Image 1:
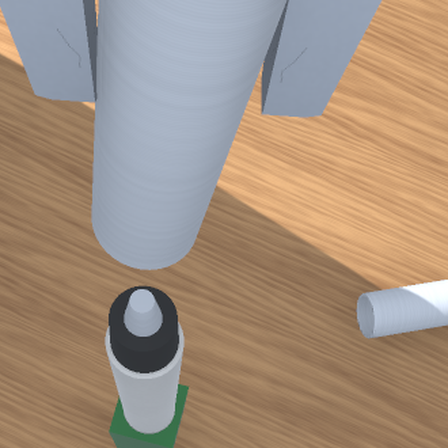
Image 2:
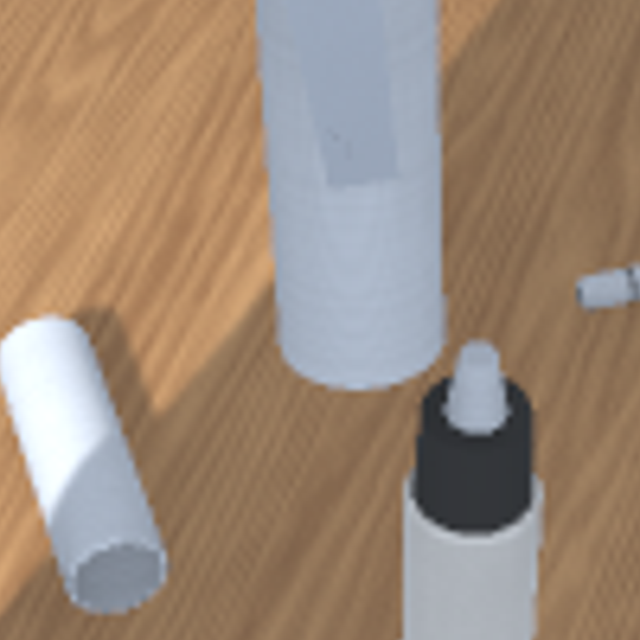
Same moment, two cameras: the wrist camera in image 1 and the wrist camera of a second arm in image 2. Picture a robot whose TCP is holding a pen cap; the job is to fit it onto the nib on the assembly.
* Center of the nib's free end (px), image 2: (478, 354)
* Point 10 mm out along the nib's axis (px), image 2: (481, 285)
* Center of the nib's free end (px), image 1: (142, 300)
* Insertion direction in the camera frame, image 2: [0.03, 0.70, 0.72]
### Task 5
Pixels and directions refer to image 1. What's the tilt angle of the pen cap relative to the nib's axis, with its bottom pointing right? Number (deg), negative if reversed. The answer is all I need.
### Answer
-7
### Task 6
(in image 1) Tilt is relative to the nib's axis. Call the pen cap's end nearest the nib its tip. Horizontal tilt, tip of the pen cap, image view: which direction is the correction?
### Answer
Right
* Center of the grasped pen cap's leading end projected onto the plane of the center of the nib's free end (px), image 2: (361, 362)
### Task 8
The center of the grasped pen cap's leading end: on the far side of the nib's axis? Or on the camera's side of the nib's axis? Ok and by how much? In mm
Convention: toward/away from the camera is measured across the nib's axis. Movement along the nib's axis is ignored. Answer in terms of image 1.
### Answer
Far side, 12.5 mm
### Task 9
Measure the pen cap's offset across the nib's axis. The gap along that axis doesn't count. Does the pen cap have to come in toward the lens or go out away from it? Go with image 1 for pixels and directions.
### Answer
in
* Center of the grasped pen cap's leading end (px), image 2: (361, 340)
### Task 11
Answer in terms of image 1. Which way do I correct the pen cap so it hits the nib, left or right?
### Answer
left
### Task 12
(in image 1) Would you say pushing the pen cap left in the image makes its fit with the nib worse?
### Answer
No
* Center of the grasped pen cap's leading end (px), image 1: (145, 220)
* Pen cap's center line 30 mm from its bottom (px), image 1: (172, 88)
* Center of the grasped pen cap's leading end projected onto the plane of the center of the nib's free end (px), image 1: (145, 230)
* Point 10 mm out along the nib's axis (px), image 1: (140, 276)
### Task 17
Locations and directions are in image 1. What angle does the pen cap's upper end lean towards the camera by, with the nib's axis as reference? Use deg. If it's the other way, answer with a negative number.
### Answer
-1
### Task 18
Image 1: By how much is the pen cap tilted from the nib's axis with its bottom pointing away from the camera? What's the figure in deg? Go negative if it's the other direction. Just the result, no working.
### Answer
-1
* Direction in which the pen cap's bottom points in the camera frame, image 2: [0.06, 0.78, 0.63]
